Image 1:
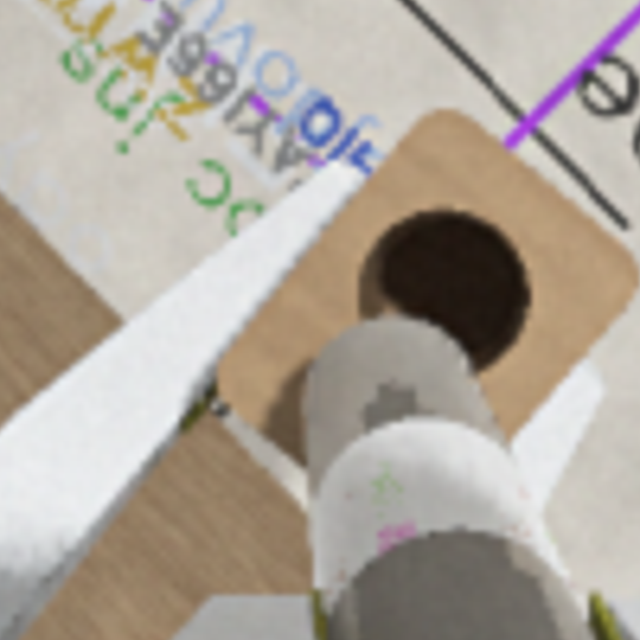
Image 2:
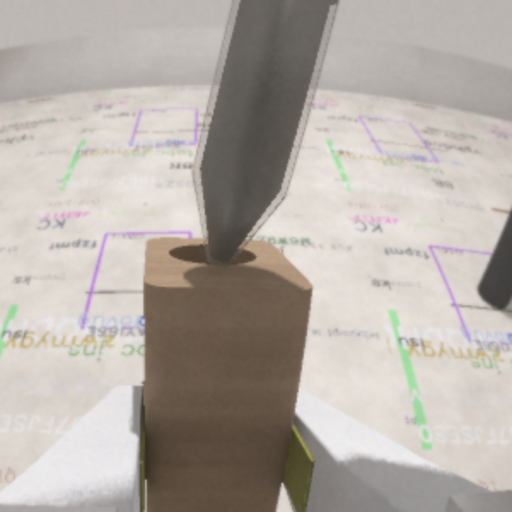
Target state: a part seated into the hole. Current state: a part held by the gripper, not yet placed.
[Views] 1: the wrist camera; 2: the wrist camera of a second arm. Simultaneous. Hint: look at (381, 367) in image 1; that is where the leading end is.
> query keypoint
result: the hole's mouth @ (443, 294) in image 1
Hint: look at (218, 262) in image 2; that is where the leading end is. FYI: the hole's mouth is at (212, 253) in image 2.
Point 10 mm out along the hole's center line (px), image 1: (441, 297)
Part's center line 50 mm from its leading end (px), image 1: (426, 542)
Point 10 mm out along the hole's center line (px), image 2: (214, 199)
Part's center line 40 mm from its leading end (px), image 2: (279, 25)
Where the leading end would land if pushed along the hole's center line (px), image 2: (217, 266)
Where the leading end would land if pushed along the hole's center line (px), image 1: (381, 366)
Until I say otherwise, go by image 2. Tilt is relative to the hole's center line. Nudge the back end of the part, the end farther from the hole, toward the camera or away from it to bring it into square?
Away from it
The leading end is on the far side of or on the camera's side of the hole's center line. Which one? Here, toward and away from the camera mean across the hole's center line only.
Camera's side
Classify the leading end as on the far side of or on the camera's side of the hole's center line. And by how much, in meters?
Camera's side, 0.0087 m
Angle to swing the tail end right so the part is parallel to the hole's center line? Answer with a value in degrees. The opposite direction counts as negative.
-12
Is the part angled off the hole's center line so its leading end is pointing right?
No
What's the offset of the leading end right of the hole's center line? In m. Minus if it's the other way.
0.0010
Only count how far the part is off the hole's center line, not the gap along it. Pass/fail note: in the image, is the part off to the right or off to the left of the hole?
Off to the right
